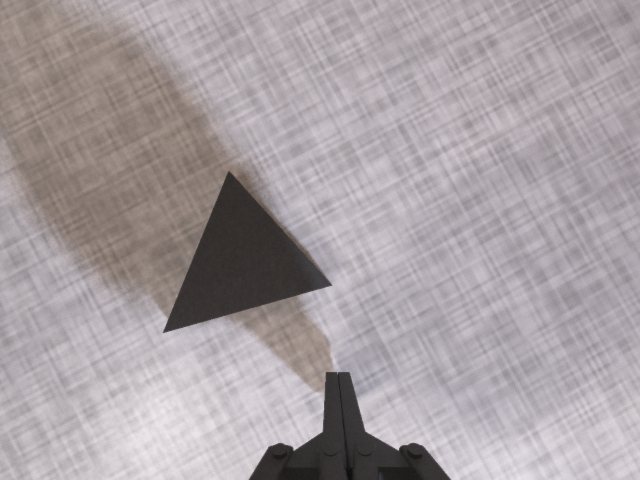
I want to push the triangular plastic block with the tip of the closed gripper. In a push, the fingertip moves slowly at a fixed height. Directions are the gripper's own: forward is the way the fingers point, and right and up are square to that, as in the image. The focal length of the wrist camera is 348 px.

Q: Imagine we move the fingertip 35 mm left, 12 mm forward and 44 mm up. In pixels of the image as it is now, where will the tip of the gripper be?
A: [257, 285]

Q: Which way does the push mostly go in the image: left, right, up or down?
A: up

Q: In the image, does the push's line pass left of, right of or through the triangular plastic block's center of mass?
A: Through it

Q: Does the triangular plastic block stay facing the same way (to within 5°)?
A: Yes.
